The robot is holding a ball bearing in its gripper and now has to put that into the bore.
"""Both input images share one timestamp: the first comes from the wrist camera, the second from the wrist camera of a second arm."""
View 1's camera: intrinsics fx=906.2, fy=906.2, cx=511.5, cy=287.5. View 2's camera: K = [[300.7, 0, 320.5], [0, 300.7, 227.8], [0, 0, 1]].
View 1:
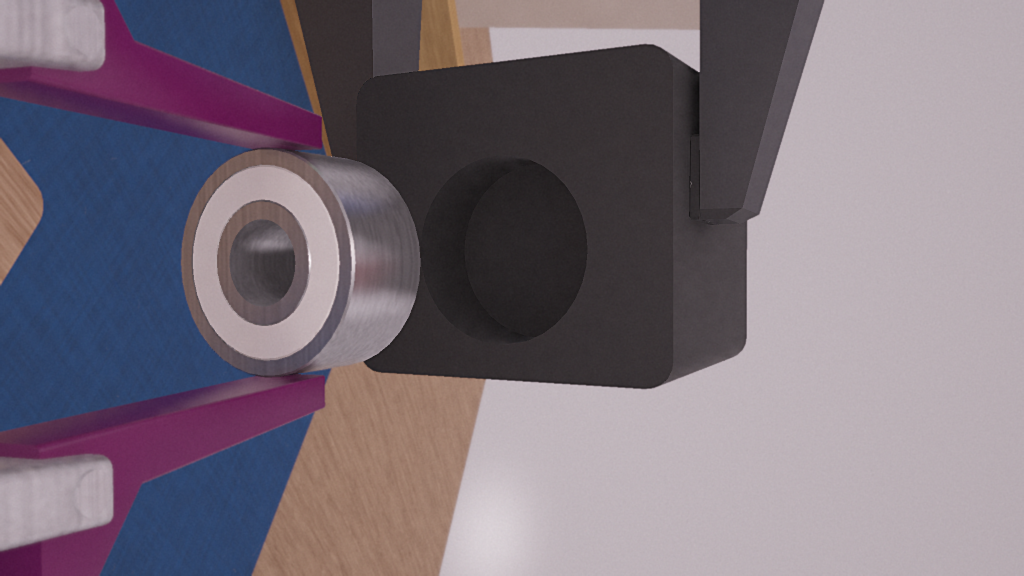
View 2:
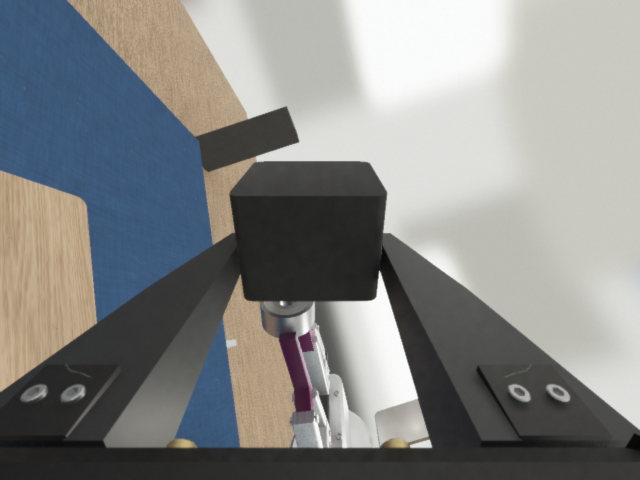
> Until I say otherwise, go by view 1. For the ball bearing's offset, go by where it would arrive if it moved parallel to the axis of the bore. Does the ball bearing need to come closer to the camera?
Yes.
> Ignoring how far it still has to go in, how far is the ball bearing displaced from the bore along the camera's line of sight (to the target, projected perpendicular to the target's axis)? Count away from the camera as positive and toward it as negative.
+15.7 mm
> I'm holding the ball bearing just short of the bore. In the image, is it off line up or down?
down
